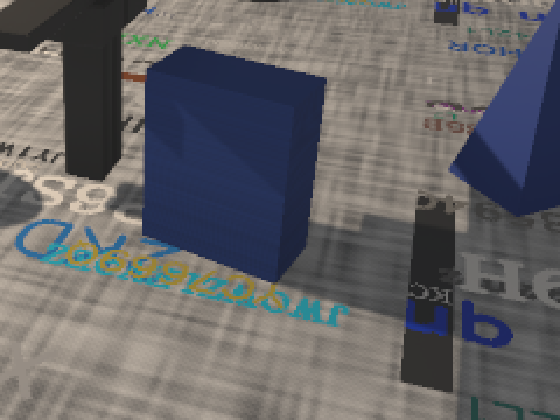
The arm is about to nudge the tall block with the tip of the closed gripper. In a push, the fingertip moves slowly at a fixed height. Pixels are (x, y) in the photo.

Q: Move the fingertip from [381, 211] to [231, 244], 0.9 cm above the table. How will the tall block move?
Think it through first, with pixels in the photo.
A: In the photo, it goes mostly left.
The center of mass is at [228, 161]. Projected to the push's height, it's at [224, 221].
The push's line passes below the center of mass.
Pushing left, below the center of mass, turns it clockwise.
Answer: It slides, and turns clockwise by about 50° (seen from above).
